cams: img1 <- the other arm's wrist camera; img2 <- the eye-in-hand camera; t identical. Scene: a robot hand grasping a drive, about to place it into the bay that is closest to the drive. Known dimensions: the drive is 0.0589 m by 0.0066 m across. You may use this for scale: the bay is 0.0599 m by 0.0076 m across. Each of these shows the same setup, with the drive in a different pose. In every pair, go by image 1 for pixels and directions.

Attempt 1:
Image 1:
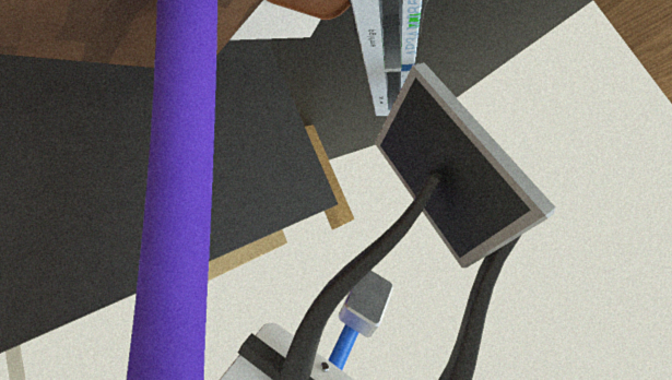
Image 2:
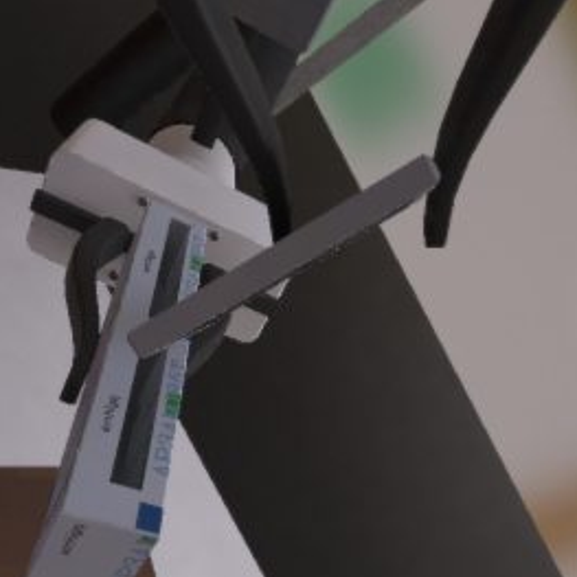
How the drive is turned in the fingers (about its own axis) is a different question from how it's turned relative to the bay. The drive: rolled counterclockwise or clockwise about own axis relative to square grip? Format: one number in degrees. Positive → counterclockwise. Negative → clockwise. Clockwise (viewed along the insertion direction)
-5

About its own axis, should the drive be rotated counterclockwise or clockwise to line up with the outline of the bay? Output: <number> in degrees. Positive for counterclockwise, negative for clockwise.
+27
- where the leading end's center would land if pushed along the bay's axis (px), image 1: [394, 84]

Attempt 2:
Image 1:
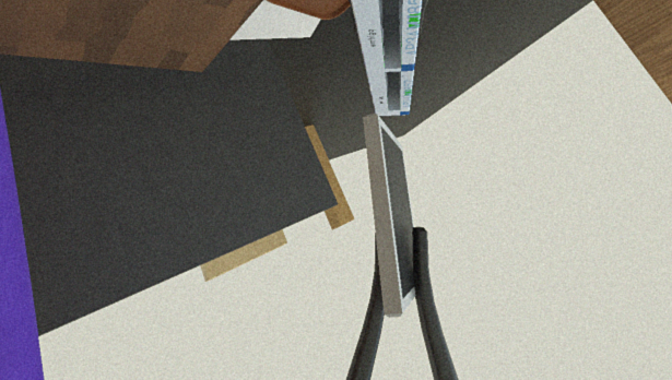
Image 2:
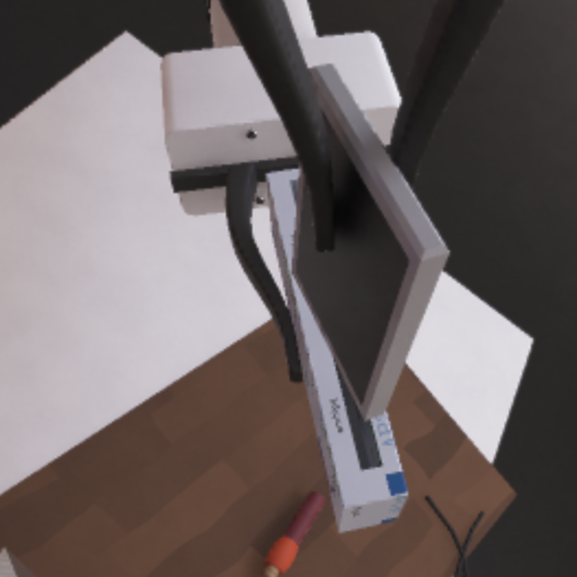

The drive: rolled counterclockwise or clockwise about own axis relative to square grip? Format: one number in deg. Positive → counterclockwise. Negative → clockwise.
+22

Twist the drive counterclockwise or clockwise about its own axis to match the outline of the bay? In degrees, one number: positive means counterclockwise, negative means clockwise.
-11
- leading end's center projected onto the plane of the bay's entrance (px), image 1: [384, 89]

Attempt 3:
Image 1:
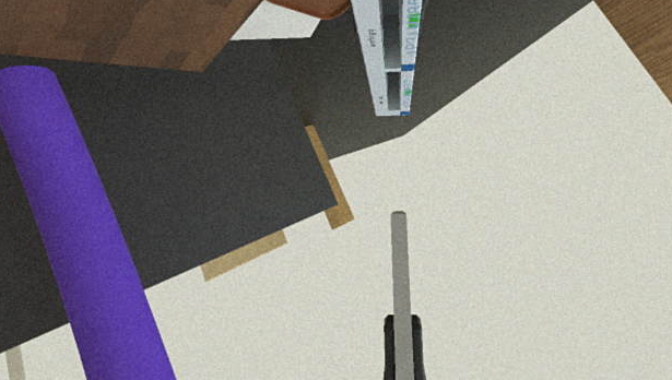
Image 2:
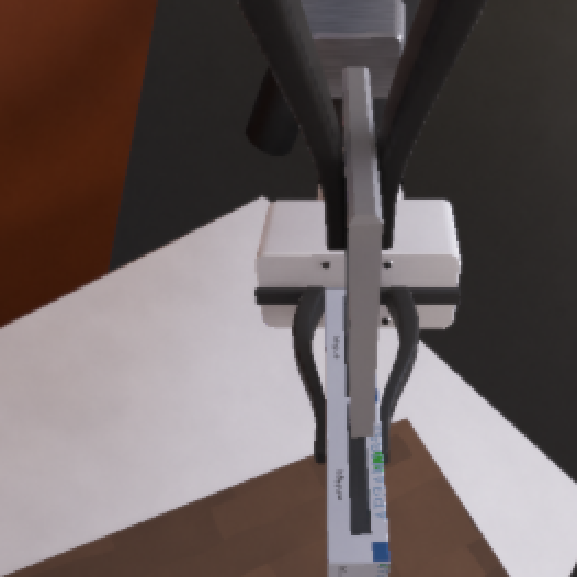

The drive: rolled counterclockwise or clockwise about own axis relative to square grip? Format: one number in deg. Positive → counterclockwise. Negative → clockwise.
0

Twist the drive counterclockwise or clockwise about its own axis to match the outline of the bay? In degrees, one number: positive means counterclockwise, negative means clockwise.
0
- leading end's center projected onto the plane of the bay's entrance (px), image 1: [393, 94]

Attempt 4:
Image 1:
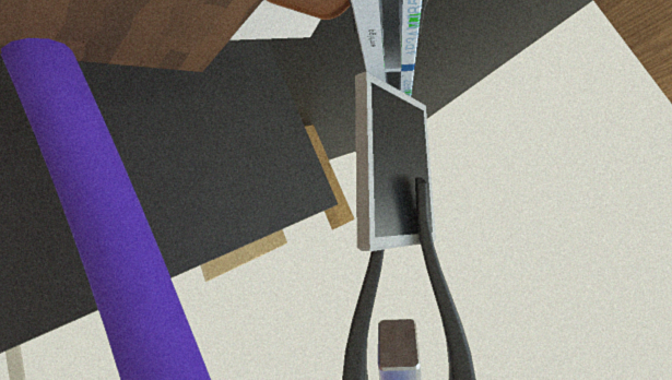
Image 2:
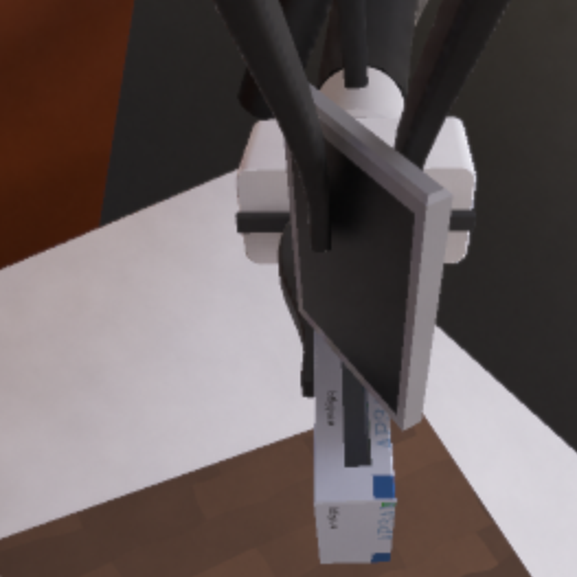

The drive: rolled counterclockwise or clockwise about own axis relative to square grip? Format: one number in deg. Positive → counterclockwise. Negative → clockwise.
+31

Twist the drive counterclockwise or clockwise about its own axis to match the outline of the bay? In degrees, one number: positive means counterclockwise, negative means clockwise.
-31
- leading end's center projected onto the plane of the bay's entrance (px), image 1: [394, 89]
